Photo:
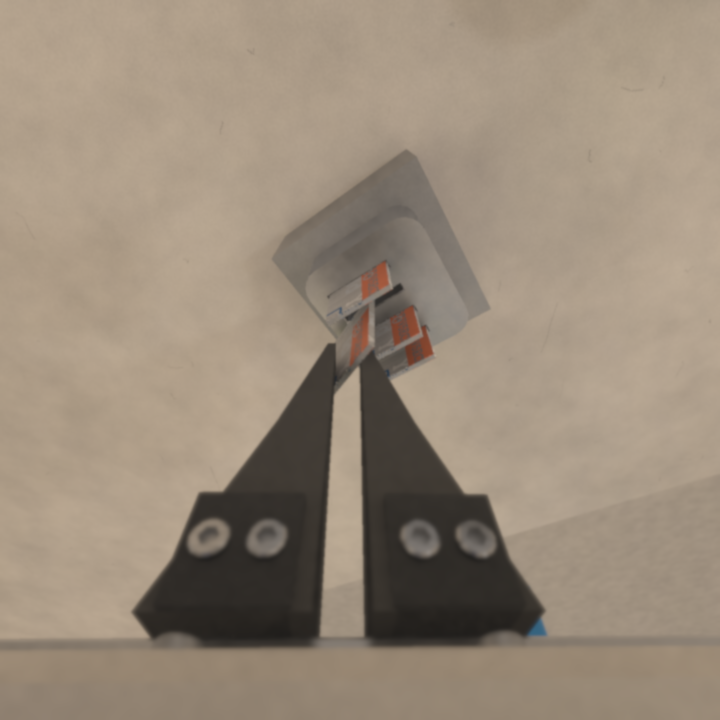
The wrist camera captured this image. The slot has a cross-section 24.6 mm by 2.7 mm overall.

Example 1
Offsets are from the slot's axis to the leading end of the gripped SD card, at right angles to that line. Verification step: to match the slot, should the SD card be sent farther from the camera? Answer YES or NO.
NO

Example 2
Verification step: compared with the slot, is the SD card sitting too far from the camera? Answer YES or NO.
YES

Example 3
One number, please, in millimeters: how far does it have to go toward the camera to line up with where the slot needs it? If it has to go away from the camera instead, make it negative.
+4.6 mm

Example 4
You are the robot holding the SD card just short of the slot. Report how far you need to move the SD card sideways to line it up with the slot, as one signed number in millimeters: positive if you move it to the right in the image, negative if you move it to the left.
+7.4 mm

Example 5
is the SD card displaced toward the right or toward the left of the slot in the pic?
toward the left

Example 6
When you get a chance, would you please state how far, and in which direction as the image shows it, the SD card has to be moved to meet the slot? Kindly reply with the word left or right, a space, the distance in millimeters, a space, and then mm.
right 7.4 mm

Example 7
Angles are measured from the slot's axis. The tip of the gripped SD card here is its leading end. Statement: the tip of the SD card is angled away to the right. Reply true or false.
true

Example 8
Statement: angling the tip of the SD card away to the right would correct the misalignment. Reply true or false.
false

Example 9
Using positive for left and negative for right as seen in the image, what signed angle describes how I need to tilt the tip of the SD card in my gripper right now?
2°

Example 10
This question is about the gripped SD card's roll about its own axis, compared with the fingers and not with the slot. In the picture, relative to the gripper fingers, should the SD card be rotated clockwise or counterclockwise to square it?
It should be rotated counterclockwise.

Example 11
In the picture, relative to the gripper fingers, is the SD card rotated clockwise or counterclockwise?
It's rotated clockwise.

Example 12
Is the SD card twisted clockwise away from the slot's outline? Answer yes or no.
No
